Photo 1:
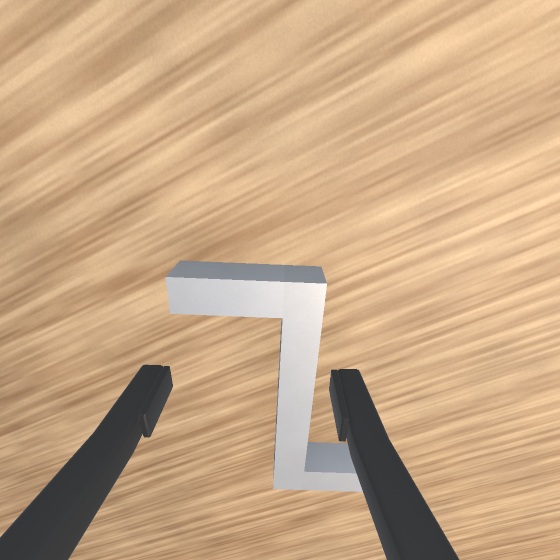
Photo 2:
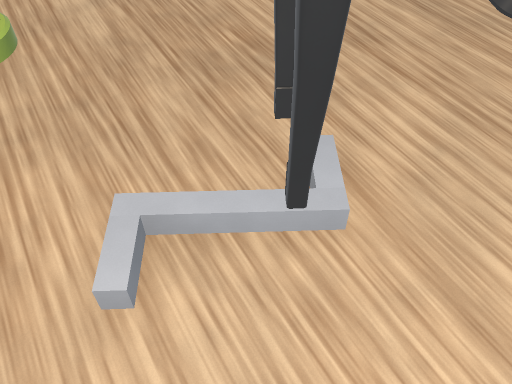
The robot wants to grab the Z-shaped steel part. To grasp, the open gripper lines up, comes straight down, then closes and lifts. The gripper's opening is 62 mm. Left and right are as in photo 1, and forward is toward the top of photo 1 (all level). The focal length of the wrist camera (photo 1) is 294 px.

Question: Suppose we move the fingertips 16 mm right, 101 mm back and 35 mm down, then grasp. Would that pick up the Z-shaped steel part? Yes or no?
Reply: No

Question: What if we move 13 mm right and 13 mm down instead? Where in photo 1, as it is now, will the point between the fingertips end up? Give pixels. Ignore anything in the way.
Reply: (284, 355)

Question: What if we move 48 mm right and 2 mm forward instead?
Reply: (373, 374)

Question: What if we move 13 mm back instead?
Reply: (252, 401)
